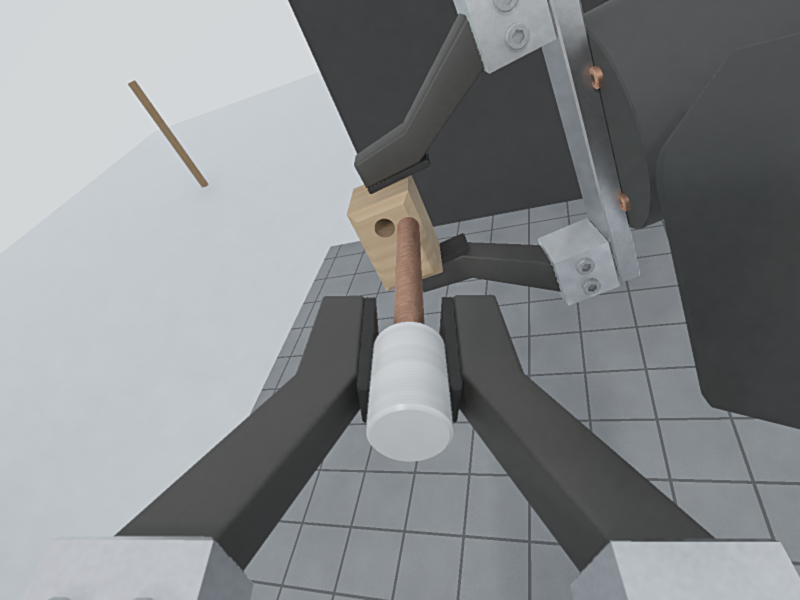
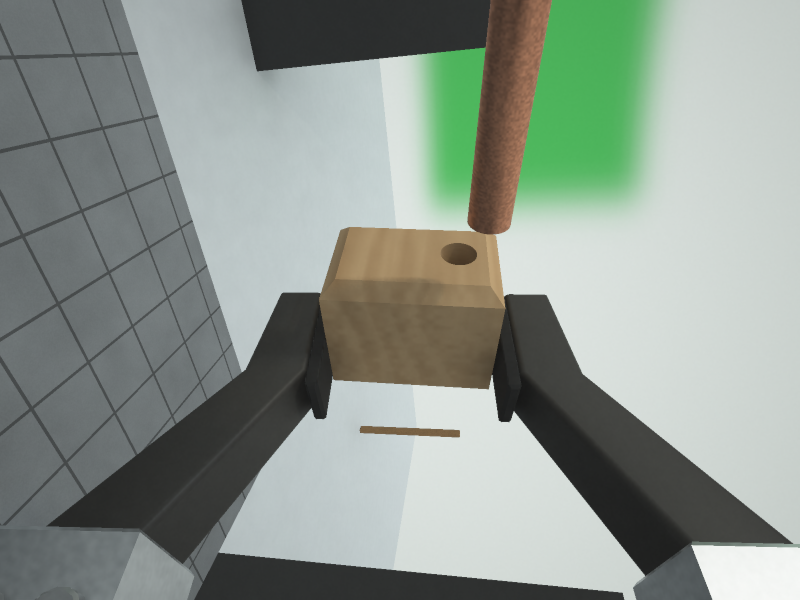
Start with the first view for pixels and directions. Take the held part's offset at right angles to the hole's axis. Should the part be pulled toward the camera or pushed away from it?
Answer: pushed

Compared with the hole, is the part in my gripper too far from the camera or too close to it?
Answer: It's too close to the camera.

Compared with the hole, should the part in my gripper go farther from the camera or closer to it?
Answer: It should go farther from the camera.

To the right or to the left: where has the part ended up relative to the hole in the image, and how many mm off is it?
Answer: To the right, 5.9 mm

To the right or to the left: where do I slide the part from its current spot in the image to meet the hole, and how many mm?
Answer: To the left, 5.9 mm
